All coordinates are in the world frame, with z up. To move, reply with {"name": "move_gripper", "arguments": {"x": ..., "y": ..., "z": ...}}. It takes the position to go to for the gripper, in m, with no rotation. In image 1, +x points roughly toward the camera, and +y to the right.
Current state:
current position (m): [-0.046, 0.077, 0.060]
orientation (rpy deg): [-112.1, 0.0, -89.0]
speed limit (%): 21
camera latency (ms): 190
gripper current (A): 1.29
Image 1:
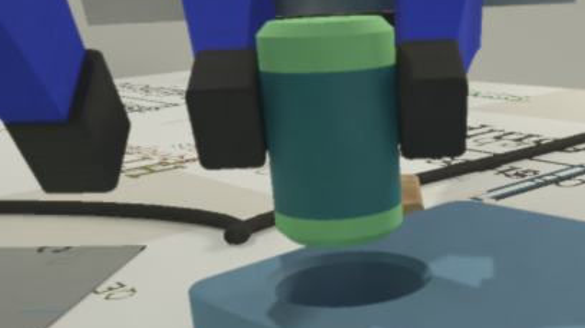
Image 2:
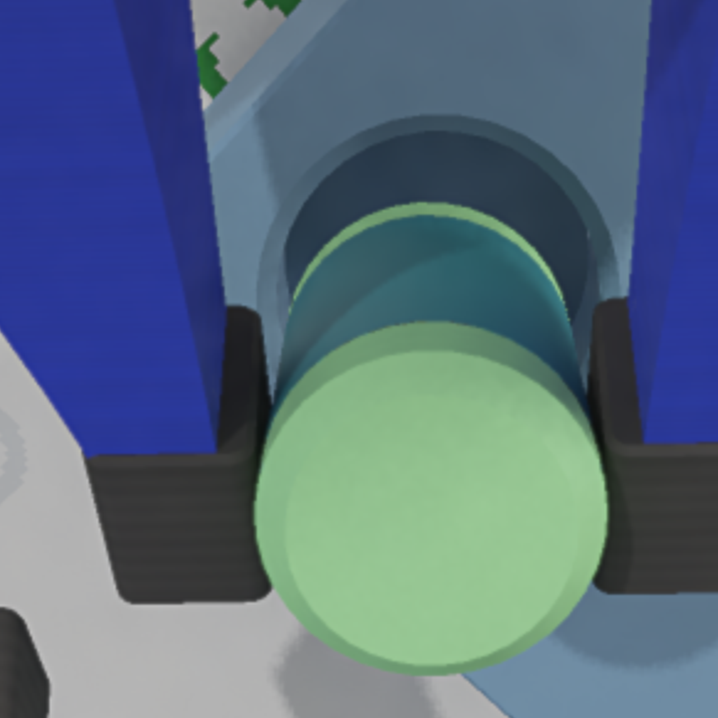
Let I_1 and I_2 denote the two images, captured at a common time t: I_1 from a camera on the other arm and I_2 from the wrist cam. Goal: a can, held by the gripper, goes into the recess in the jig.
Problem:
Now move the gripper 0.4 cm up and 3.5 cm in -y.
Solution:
{"name": "move_gripper", "arguments": {"x": -0.046, "y": 0.042, "z": 0.064}}
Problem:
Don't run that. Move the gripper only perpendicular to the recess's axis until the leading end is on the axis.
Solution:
{"name": "move_gripper", "arguments": {"x": -0.046, "y": 0.078, "z": 0.060}}
